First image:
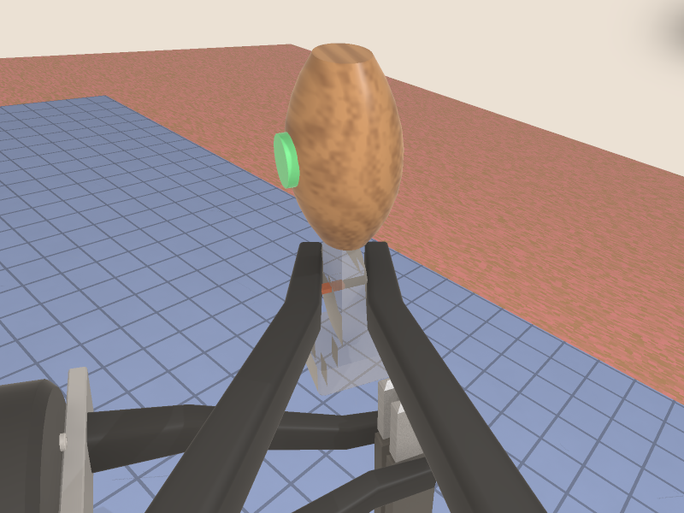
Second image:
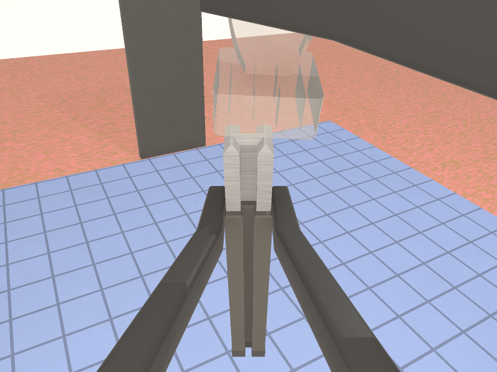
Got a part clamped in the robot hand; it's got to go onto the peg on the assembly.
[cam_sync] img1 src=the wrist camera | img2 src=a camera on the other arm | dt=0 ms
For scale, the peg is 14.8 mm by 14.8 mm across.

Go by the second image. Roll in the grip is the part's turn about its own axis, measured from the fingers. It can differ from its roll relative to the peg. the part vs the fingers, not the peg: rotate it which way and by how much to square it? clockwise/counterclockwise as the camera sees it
clockwise, 20°
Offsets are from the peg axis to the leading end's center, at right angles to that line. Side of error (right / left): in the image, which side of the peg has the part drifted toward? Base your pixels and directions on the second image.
Right
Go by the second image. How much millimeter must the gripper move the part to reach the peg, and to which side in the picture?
4 mm to the left
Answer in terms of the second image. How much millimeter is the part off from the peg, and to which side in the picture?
4 mm to the right
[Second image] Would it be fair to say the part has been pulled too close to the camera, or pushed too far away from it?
pulled
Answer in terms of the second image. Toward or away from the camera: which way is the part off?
Toward the camera
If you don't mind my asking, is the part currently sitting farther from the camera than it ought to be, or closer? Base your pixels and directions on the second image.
closer
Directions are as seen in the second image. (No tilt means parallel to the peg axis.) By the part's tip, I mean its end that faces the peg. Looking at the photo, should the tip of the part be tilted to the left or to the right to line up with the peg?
To the right.
